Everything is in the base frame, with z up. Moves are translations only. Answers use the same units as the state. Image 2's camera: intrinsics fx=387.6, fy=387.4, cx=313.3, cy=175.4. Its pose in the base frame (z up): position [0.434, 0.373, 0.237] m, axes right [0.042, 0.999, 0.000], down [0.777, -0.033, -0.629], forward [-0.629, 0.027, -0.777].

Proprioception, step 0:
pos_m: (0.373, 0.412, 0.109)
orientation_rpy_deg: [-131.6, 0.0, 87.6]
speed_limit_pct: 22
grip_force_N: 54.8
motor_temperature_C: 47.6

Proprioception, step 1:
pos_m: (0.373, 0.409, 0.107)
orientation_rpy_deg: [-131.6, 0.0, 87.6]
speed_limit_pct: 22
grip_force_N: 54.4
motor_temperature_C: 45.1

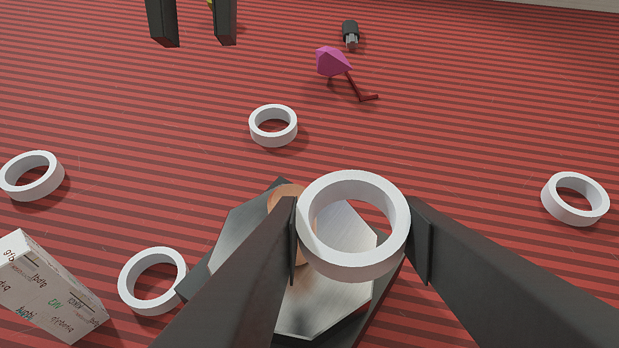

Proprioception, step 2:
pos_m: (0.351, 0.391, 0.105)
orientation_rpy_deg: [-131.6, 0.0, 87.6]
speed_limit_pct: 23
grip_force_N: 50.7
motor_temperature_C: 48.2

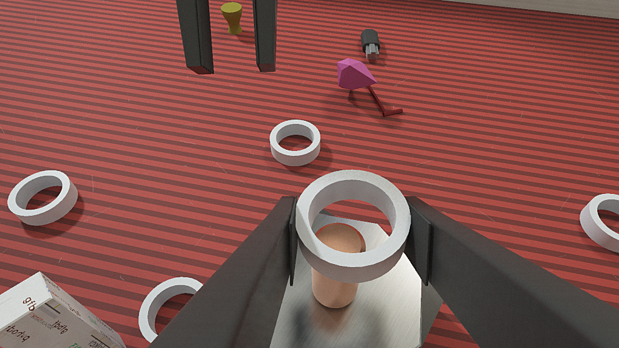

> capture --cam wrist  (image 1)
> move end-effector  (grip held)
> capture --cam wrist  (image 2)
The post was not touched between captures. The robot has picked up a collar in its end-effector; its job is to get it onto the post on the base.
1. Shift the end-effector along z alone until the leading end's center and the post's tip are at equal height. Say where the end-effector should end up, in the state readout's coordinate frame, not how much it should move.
(0.351, 0.391, 0.097)
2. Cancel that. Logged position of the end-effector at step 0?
(0.373, 0.412, 0.109)
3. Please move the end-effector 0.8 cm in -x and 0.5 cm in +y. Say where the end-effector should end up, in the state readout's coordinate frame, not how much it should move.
(0.343, 0.396, 0.105)
